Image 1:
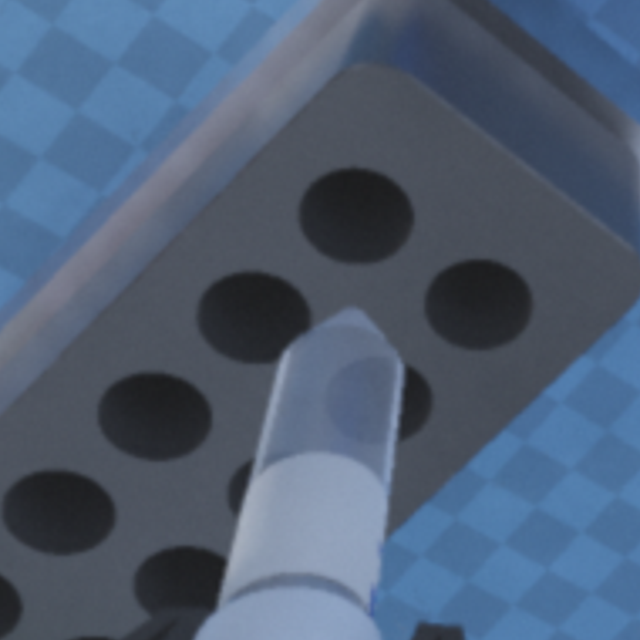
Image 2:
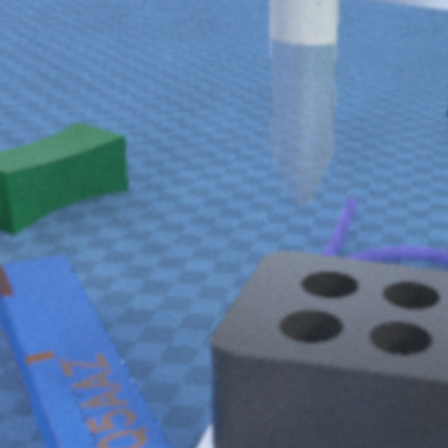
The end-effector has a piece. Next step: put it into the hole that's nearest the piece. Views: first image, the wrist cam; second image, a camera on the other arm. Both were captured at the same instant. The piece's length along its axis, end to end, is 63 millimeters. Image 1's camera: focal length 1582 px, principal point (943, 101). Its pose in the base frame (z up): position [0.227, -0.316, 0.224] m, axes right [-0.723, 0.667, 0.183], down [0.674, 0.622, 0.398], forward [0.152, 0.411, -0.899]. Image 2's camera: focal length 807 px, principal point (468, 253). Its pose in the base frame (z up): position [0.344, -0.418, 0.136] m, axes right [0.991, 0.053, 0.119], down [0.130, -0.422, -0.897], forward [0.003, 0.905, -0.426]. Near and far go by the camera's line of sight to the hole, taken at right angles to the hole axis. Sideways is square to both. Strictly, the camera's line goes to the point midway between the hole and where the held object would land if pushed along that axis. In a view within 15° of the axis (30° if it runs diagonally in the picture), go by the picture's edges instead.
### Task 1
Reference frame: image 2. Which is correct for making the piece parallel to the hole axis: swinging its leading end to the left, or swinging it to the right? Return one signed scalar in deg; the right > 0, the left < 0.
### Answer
-1
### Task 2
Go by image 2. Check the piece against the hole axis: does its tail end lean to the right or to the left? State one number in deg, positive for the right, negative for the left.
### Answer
-1
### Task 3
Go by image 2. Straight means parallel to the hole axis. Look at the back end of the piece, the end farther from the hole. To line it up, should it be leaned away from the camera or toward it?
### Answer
Toward it
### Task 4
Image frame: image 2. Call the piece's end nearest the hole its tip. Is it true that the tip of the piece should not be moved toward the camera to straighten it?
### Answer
Yes
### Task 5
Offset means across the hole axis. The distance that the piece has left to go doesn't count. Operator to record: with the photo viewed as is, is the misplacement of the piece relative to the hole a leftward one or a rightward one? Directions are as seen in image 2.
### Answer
Leftward
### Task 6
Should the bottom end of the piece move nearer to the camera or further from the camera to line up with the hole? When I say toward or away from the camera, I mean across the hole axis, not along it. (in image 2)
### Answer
nearer
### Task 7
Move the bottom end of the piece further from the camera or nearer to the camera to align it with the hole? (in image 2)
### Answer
nearer
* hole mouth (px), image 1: (356, 216)
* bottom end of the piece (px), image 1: (351, 319)
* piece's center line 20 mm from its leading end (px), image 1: (330, 434)
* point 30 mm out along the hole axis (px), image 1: (311, 355)
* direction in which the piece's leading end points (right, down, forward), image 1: [-0.23, -0.40, 0.89]
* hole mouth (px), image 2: (311, 326)
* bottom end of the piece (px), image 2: (301, 204)
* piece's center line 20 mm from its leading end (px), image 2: (302, 100)
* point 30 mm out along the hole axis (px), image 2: (317, 187)
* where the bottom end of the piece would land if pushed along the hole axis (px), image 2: (297, 320)
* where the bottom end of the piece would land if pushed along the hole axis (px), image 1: (385, 206)
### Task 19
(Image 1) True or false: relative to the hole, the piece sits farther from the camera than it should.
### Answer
False
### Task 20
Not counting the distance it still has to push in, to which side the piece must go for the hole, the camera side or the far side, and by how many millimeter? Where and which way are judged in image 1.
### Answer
To the far side, 2.2 mm.
